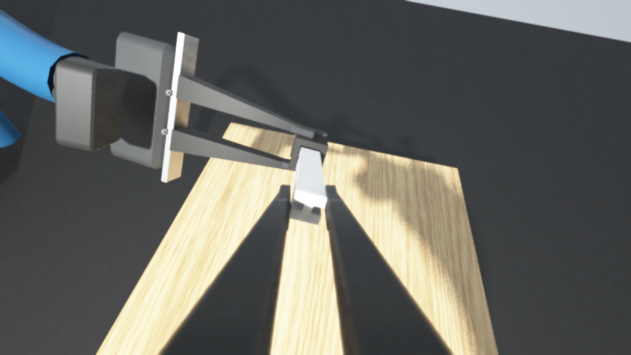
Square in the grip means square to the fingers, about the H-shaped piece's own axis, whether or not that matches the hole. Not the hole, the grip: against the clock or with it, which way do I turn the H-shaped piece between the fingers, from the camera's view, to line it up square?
against

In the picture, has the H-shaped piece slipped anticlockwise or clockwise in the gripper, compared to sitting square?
clockwise

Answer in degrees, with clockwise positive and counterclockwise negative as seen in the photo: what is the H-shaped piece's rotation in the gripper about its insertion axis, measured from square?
+14°
